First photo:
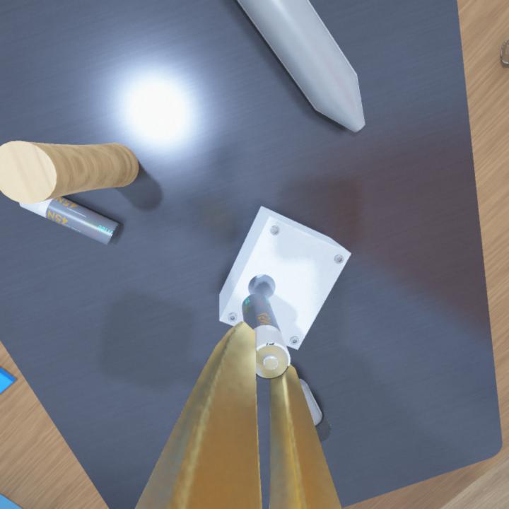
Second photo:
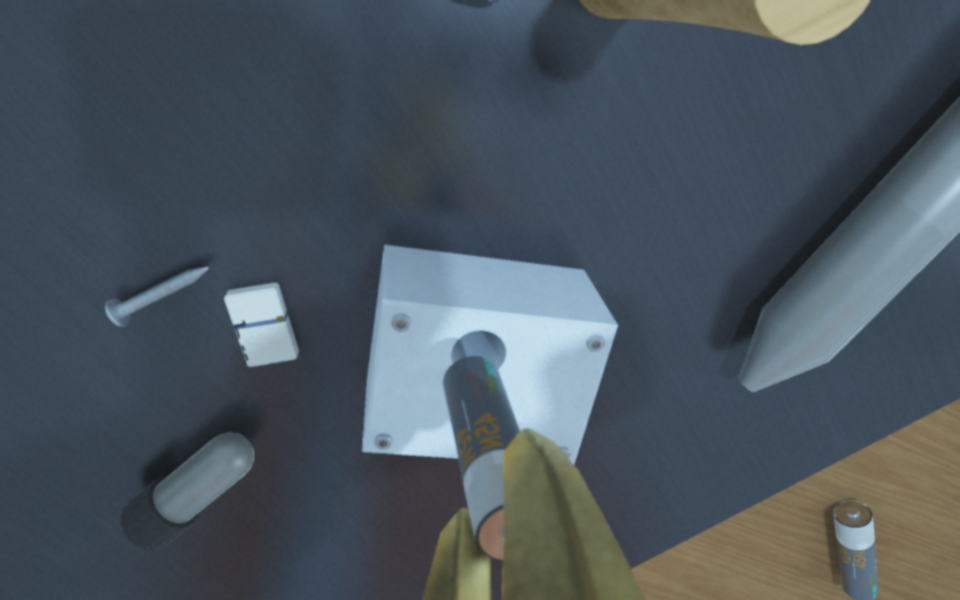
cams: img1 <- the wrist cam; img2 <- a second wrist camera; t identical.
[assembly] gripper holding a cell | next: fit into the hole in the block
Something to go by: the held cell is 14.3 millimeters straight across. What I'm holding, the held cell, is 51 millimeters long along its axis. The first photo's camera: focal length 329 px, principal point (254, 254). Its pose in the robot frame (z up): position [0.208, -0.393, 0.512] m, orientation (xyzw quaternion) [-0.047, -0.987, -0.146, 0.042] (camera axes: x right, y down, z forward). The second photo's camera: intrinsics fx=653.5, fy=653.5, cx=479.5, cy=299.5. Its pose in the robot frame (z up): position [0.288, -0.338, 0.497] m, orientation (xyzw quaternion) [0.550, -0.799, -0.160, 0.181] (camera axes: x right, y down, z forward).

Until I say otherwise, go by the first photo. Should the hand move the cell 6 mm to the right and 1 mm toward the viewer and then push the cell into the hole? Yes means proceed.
No. Swing the cell's rear end 3 degrees away from the viewer, pivoting on its tip. Then make that move, and push it straight in.
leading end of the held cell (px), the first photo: (255, 306)
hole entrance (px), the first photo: (261, 287)
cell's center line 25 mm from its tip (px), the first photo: (261, 329)
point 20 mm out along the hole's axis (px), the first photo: (266, 302)
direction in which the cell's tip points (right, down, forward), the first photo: [-0.10, -0.23, 0.97]
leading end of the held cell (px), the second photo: (471, 380)
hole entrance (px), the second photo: (478, 354)
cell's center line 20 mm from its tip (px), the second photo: (485, 429)
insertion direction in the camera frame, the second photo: [-0.11, -0.45, 0.88]
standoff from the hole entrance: 18 mm
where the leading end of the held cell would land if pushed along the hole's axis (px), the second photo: (464, 341)
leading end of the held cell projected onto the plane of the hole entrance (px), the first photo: (252, 292)

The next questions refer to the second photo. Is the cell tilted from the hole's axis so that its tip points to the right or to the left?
left

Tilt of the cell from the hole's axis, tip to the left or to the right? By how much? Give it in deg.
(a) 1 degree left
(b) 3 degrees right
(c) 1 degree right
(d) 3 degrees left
d

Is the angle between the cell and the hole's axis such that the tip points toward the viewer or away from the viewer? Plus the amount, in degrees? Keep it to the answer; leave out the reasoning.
0 degrees
